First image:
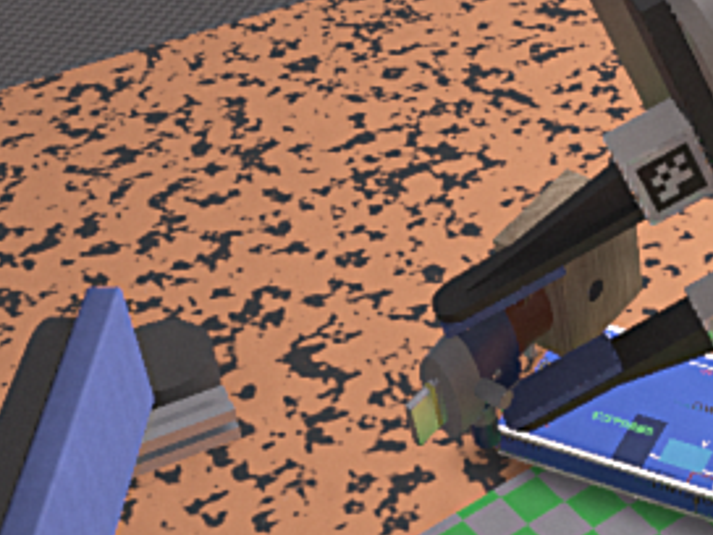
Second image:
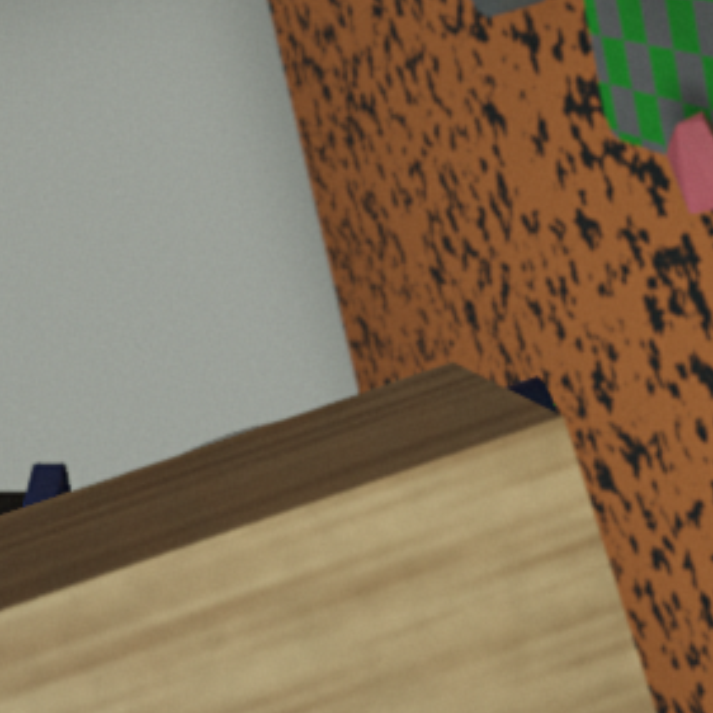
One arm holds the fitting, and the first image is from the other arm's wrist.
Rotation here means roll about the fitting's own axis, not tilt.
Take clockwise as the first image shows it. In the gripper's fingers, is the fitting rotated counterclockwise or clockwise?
Clockwise

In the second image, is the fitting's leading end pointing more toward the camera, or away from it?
Away

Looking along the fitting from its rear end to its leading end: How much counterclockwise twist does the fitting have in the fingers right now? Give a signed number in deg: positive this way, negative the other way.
18.1

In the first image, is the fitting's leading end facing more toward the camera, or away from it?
Toward

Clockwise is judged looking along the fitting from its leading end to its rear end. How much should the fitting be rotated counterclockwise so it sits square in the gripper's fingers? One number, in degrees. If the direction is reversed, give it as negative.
18.1
